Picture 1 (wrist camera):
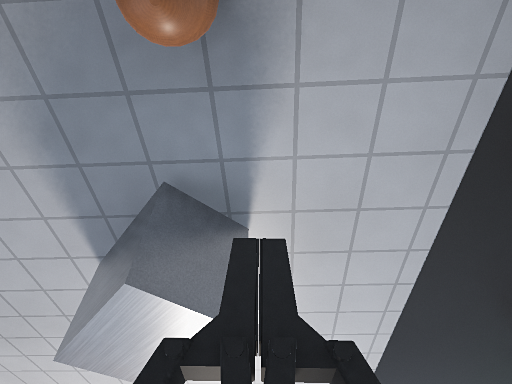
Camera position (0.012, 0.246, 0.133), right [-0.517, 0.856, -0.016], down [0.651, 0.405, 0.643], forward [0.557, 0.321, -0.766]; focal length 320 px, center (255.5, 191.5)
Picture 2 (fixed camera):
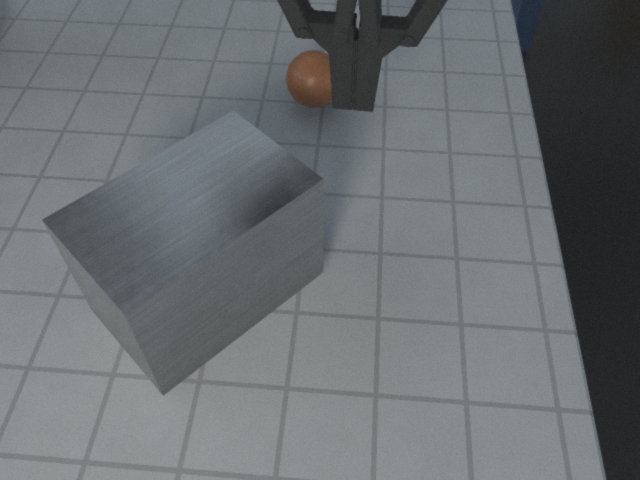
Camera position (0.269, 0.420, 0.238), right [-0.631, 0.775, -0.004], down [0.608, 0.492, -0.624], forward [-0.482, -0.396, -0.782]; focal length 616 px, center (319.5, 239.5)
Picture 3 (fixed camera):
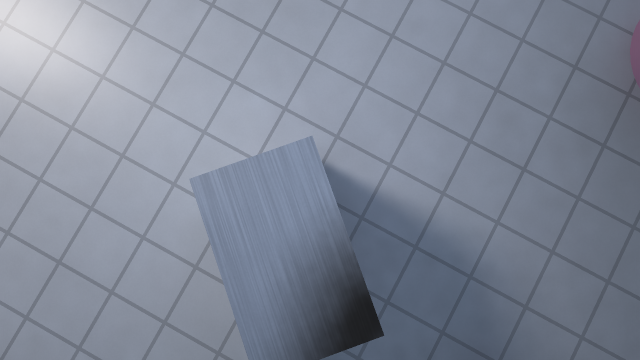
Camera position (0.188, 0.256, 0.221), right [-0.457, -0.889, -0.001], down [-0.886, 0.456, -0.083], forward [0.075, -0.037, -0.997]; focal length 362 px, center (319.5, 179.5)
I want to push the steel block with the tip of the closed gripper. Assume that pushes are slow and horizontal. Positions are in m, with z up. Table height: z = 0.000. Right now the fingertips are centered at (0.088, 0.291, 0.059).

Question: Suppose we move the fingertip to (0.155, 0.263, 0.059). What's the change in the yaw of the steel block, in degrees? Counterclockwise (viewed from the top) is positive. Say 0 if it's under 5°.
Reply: 22
